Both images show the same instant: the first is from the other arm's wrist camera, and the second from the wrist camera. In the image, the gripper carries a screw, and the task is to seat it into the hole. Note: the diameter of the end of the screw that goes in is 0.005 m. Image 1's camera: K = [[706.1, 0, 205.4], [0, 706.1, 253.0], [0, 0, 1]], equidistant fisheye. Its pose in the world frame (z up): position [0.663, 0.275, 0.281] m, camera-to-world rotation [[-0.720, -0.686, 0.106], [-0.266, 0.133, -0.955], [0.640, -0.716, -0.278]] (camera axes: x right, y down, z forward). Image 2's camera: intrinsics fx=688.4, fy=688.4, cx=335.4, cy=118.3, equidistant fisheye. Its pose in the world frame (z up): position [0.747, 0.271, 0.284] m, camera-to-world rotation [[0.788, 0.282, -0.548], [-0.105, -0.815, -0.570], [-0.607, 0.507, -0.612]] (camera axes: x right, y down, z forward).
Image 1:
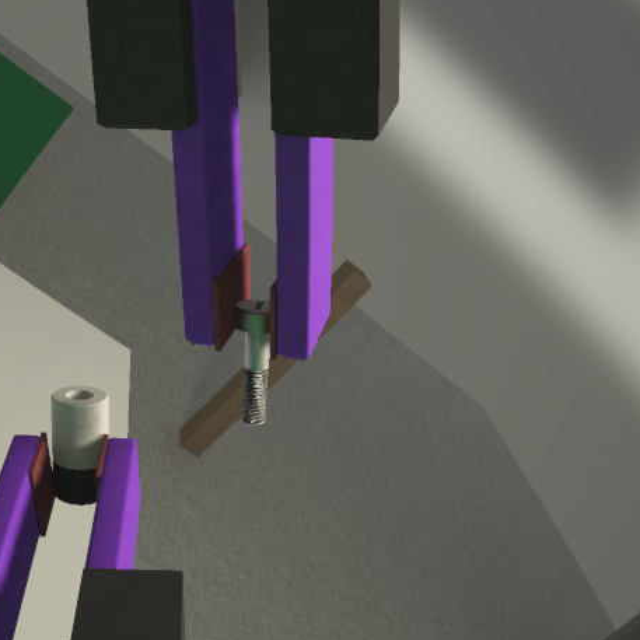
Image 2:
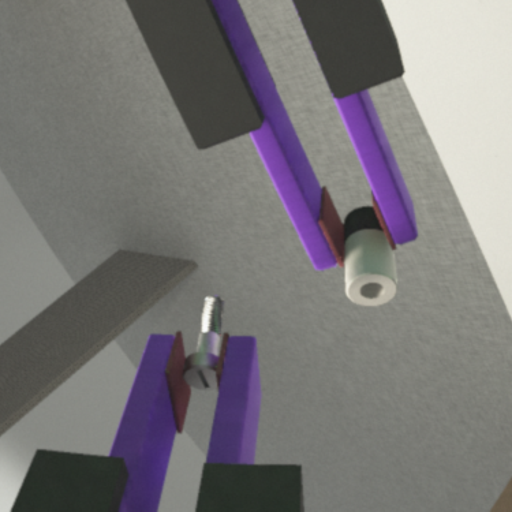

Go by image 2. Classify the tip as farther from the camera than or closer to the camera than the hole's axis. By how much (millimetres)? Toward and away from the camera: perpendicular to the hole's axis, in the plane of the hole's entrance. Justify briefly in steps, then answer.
Image 2: tip at (215, 301), hole at (372, 290)
Image 1: tip at (253, 420), hole at (79, 394)
Let g be the gap along the axis, d the offset away from image 2's camera, and s the offset to the right in image 2
s ≈ -37.7 mm
In image 2 it looks 0.6 mm out along the axis: 0.76 g + 0.64 d + 0.1 s = 0.6
In image 1 it looks 34.2 mm across the axis (right is positive): 0.57 d - 0.82 s = 34.2
Solving: g = 0.9 mm, d = 5.8 mm
=> Farther, 5.8 mm
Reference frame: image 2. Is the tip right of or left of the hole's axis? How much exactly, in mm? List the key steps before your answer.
Tip at (215, 301), hole at (372, 290)
Gap along the axis ≈ 0.7 mm
Pushed straight in, it lands at (215, 299)
Its miss has a component of 156.8 px left
Scale that way ≈ 4.16 px/mm
Offset = 156.8 / 4.16 = 37.7 mm
=> Left, 37.7 mm
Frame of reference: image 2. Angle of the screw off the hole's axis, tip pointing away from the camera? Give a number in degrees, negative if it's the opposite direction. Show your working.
If it were straight, the screw would be seen about 51° from end-on
It's seen about 47° from end-on
Its rear end leans 51 - 47 = 4° closer to the camera, so its tip points farther from the camera
=> 4
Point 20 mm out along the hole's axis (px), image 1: (80, 304)
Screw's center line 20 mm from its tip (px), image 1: (258, 325)
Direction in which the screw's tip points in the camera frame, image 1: [-0.03, 0.98, 0.21]
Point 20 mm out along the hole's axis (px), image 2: (376, 358)
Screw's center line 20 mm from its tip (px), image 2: (205, 365)
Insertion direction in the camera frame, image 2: [-0.02, -0.57, 0.82]
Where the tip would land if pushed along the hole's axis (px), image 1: (253, 423)
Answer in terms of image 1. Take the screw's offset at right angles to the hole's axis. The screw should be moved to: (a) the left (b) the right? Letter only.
a
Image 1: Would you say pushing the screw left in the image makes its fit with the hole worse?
No
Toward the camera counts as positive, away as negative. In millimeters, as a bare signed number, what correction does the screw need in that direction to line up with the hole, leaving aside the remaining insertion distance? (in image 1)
-12.6
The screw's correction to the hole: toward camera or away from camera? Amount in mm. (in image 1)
Away from camera, 12.6 mm.
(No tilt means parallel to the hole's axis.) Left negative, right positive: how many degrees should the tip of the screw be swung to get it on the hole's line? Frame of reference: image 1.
-2°
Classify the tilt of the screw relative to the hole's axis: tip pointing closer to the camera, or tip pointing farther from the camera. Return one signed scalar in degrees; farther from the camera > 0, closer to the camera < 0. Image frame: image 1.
3
